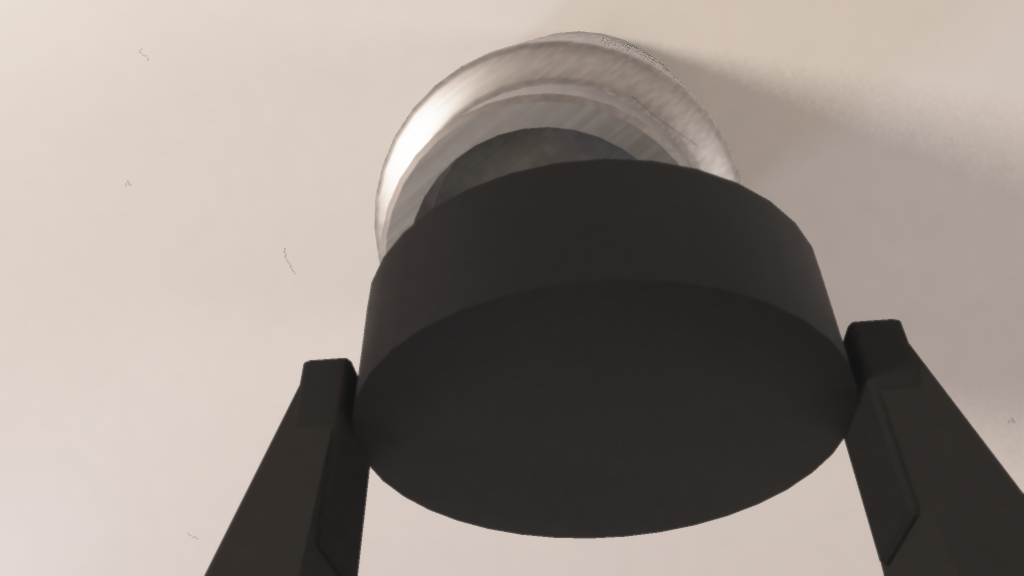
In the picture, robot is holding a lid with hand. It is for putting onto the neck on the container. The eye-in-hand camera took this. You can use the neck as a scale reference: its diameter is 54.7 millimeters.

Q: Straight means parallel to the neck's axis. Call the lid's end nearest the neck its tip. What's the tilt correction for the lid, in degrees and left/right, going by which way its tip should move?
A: 10° right
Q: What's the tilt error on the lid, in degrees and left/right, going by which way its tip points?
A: 10° left
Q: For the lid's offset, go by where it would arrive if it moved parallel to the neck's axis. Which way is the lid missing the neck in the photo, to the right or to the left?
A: It's missing it to the right.
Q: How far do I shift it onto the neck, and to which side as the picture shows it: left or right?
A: 7.9 mm to the left
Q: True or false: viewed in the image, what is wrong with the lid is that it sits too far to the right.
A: True
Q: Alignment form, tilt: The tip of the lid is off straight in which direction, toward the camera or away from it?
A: The tip is off straight by 32° toward the camera.
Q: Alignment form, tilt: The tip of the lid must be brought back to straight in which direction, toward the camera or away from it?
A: The tip must be brought back 32° away from the camera.
